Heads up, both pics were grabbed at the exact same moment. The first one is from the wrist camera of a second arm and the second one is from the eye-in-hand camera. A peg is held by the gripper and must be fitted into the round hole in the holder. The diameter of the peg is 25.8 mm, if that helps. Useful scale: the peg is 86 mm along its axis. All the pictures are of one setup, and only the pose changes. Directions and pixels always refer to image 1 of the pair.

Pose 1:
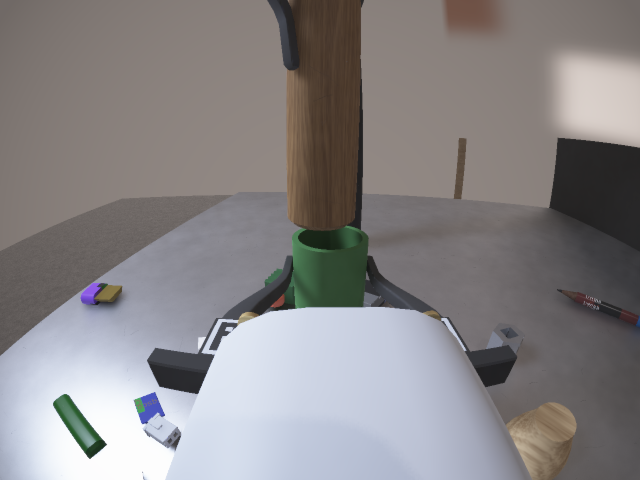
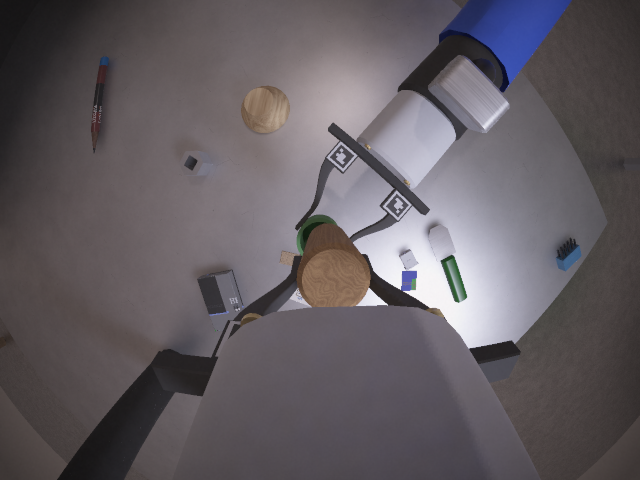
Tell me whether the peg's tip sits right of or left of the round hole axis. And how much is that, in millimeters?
3.7 mm left

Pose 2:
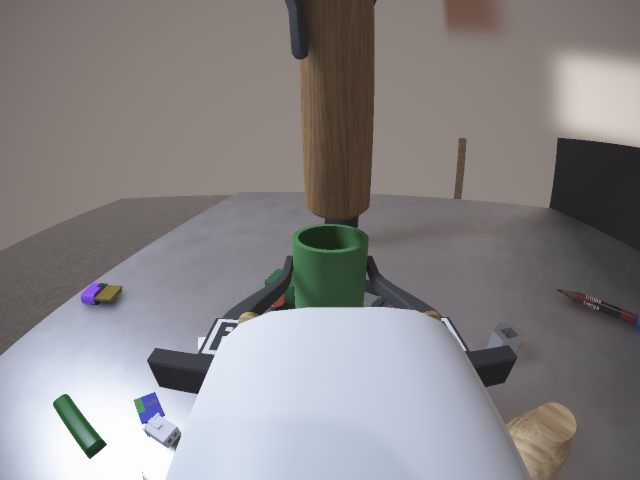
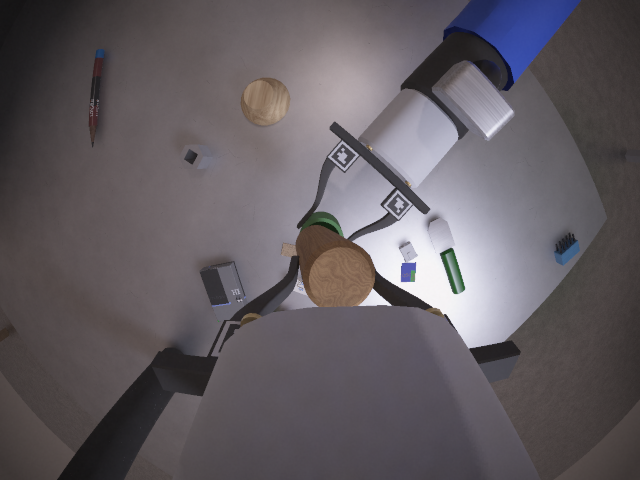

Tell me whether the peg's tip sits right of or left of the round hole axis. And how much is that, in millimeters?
2.7 mm right

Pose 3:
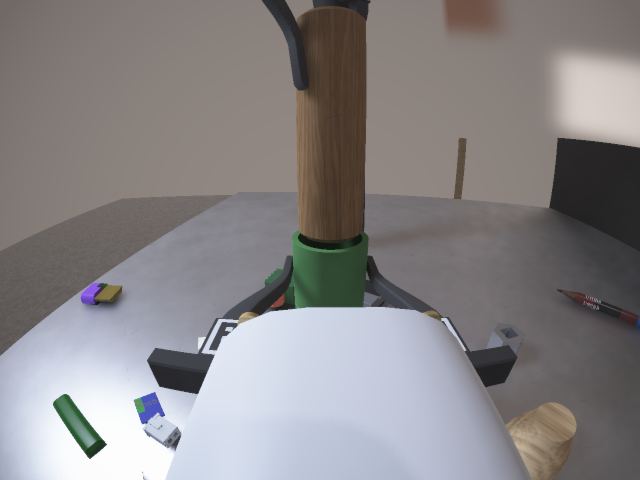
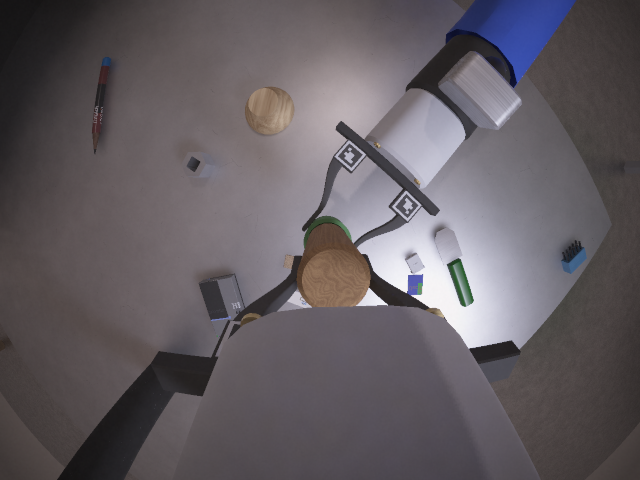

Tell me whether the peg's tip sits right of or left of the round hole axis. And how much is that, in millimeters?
0.0 mm

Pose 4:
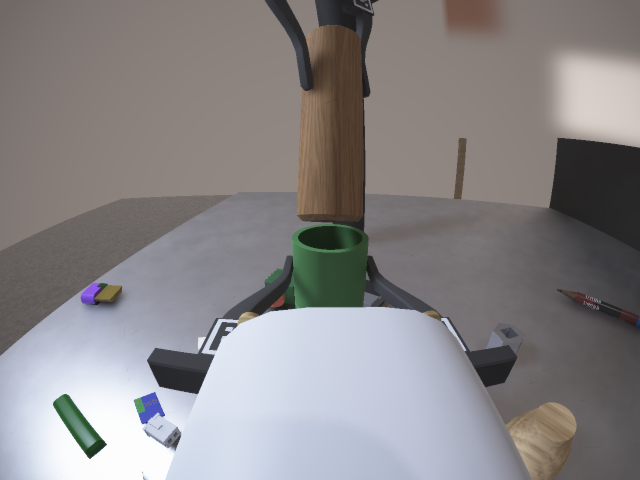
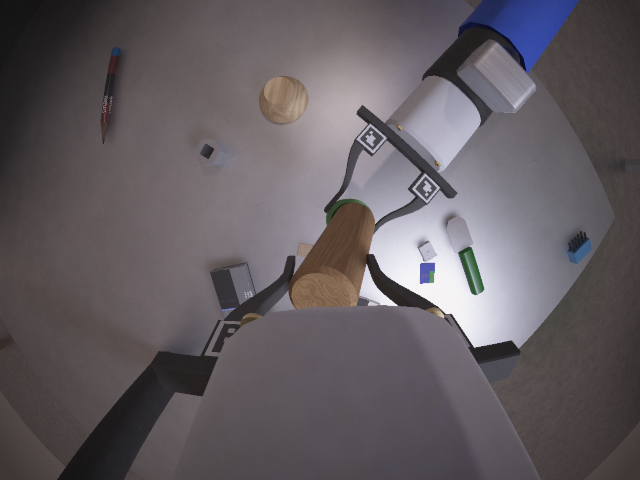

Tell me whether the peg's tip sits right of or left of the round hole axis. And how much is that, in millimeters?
0.3 mm left

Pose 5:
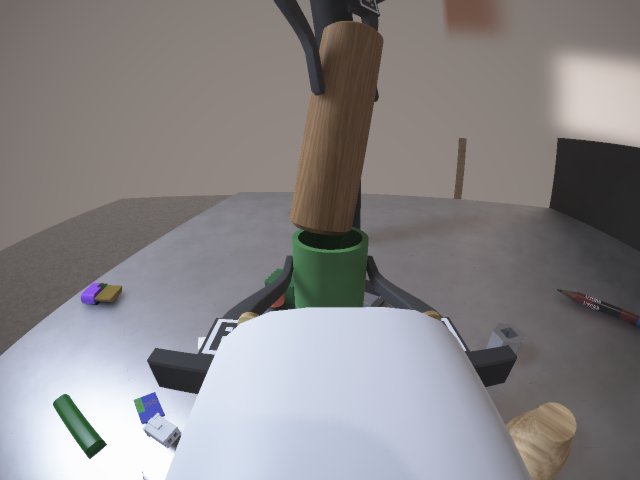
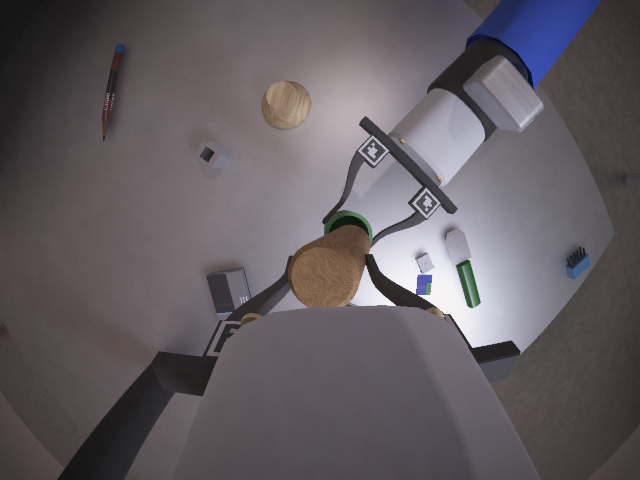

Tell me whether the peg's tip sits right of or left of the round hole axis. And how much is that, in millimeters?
4.3 mm left

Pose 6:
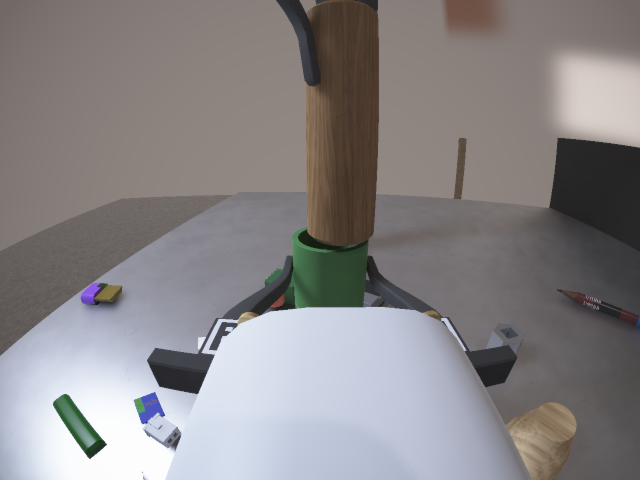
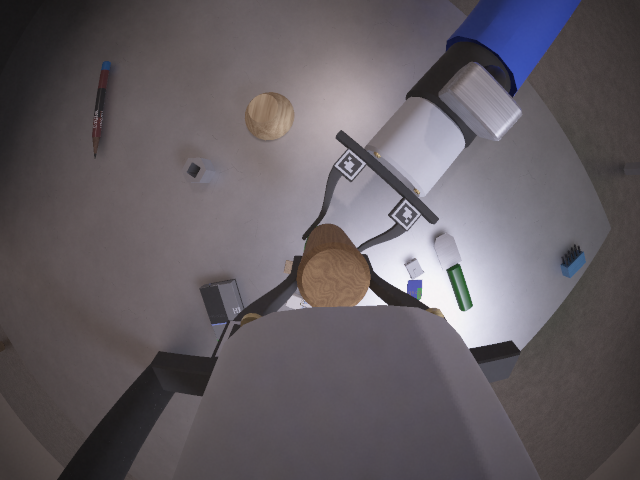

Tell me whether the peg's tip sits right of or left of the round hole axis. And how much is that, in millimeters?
4.1 mm right
